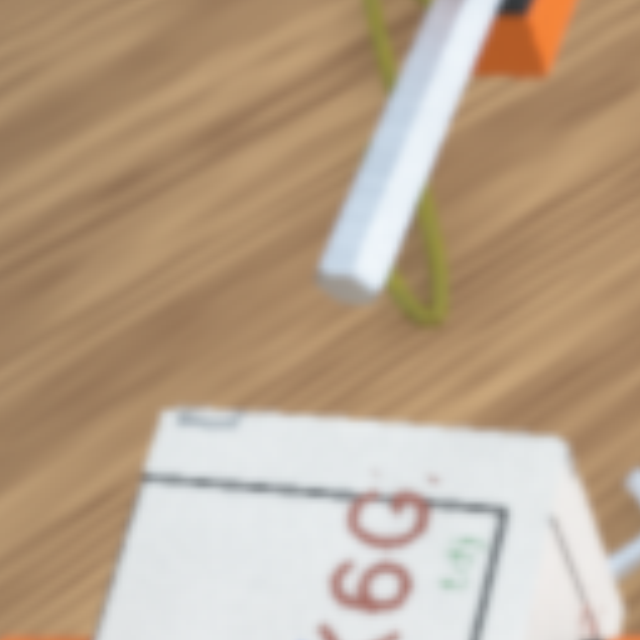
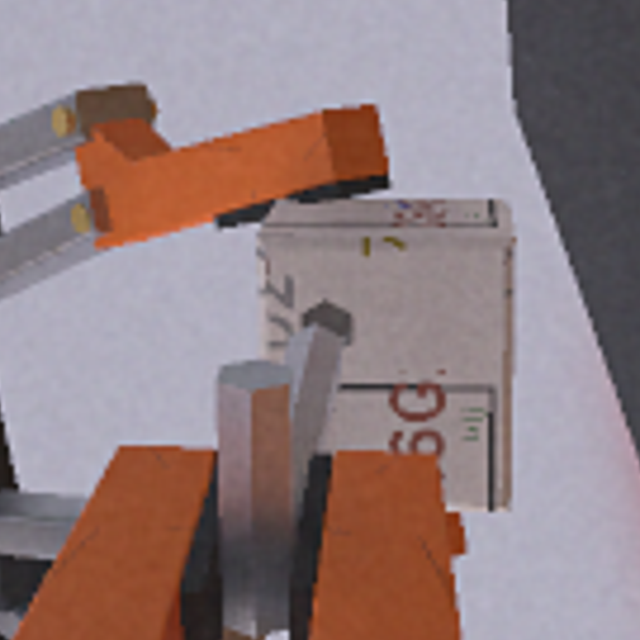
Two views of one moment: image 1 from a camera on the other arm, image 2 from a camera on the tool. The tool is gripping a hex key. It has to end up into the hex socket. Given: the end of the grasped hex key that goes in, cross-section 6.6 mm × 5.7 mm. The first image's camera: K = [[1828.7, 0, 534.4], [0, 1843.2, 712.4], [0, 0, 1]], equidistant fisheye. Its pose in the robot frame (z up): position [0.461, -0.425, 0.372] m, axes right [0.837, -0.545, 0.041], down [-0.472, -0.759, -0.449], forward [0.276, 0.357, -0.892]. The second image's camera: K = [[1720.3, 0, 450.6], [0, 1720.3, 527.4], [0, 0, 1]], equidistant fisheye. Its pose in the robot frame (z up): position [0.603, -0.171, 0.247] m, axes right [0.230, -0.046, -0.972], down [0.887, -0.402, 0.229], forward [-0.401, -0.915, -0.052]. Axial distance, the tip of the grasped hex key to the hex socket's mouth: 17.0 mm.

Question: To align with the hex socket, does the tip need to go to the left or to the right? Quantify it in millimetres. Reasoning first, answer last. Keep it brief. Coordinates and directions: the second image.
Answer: Tip at (316, 350), hex socket at (326, 329)
Gap along the axis ≈ 17.0 mm
Pushed straight in, it lands at (327, 312)
Its miss has a component of 1.6 px to the right
Scale that way ≈ 8.49 px/mm
Offset = 1.6 / 8.49 = 0.2 mm
=> 0.2 mm left

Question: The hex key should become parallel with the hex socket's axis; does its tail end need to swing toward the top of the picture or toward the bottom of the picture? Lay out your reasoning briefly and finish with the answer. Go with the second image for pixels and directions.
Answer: Tip at (316, 350)
50 mm back along its center line: (261, 572)
If it were straight, that would be at (268, 514)
The difference has a component of 59.0 px toward the bottom of the picture
At about 11.48 px/mm, that's 59.0 / 11.48 = 5.1 mm
Its tail end leans asin(5.1 / 50) = 6° that way, so its tip points toward the top of the picture
=> Up
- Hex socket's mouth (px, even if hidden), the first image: (317, 457)
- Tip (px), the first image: (345, 289)
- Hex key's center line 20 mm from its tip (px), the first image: (418, 112)
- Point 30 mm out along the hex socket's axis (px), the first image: (400, 171)
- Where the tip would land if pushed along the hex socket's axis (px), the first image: (296, 456)
